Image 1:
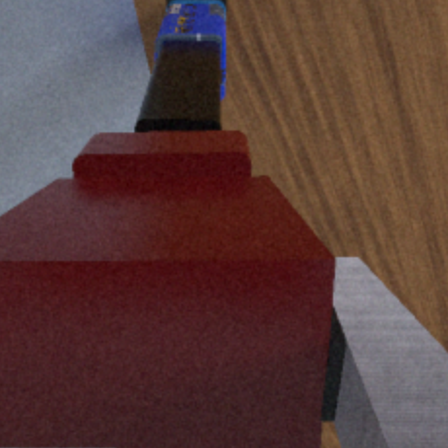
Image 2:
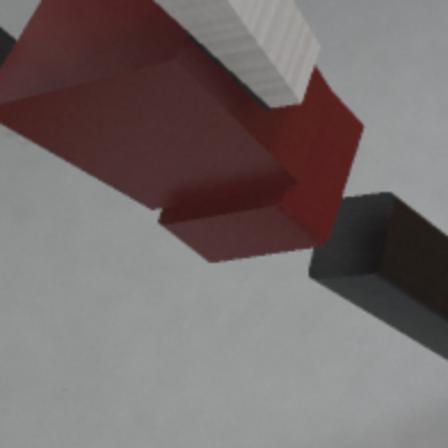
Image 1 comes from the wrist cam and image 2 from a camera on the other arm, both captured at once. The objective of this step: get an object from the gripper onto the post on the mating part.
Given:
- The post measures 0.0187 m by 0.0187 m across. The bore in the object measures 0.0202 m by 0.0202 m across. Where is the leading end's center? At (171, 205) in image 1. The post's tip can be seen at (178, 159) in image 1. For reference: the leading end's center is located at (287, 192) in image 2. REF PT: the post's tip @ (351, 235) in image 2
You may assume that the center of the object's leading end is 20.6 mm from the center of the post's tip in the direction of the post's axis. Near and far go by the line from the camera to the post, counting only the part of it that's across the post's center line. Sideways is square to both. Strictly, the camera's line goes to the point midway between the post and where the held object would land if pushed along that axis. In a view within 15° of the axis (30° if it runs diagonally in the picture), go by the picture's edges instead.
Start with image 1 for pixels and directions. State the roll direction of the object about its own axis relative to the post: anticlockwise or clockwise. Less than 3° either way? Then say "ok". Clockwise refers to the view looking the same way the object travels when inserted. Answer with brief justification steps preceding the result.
Across its leading end, its midline runs from (96, 206) to (247, 205)
Matched to the post, that would run from (95, 204) to (247, 207)
So it's rolled about 2° anticlockwise
Answer: ok

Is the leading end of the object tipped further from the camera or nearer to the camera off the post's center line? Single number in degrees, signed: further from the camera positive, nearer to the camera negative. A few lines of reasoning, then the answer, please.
If it were straight, the object would be seen about 30° from end-on
It's seen about 22° from end-on
Its back end leans 30 - 22 = 8° nearer to the camera, so its leading end points further from the camera
Answer: 8

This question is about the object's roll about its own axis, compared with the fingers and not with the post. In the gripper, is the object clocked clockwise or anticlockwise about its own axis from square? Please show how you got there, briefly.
Across its leading end, its midline runs from (96, 206) to (247, 205)
Square in the fingers, that would run from (95, 204) to (247, 206)
So it's rolled about 2° anticlockwise
Answer: anticlockwise
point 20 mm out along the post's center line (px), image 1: (172, 204)
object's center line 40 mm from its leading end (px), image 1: (147, 320)
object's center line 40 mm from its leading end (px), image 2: (142, 58)
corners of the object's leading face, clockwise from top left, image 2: (251, 144), (367, 121), (327, 246), (204, 265)
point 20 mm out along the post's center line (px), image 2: (289, 193)
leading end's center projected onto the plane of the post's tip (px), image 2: (350, 235)
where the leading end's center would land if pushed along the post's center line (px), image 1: (177, 159)

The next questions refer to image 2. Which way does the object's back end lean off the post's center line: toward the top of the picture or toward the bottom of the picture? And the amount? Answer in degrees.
up, 7°

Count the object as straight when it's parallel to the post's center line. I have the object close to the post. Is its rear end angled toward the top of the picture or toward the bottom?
Top
